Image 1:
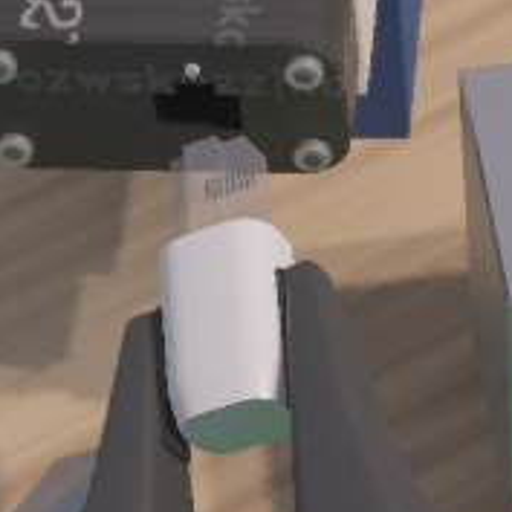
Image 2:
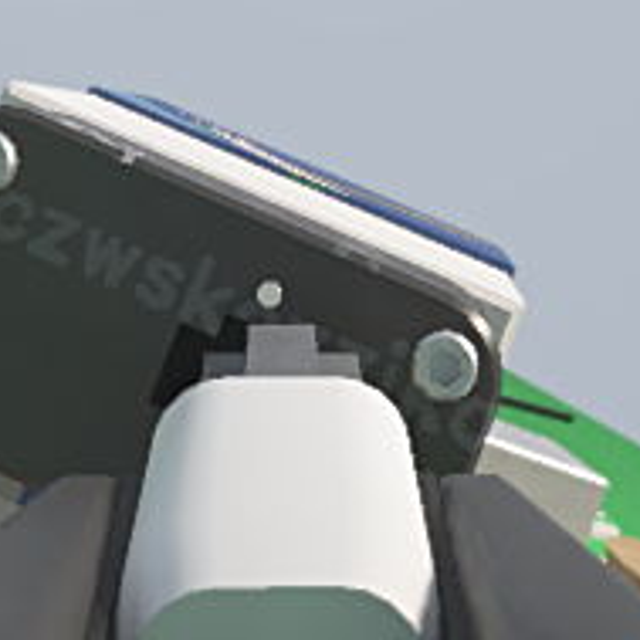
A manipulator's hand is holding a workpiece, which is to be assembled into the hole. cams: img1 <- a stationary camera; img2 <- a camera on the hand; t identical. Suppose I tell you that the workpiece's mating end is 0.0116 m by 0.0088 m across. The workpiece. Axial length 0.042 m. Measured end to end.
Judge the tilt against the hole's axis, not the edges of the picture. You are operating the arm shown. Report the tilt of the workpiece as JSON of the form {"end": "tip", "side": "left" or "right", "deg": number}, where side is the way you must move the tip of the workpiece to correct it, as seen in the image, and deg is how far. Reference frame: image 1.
{"end": "tip", "side": "right", "deg": 11}

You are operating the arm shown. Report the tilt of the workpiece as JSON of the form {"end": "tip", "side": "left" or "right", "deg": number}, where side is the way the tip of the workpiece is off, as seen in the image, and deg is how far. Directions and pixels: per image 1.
{"end": "tip", "side": "left", "deg": 11}

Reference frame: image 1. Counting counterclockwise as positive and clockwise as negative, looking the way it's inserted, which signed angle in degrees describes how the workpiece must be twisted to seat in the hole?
-22°

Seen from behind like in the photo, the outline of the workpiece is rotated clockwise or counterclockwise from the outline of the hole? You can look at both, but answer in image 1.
counterclockwise

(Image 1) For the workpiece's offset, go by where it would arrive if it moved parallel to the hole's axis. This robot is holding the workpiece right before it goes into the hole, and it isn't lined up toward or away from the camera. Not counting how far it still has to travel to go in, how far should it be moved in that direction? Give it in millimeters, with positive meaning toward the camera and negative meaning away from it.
-4.3 mm

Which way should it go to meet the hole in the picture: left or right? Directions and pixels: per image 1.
Left

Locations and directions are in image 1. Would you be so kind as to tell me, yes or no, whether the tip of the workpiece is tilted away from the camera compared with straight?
No

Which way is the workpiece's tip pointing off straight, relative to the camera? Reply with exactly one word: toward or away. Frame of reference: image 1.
toward
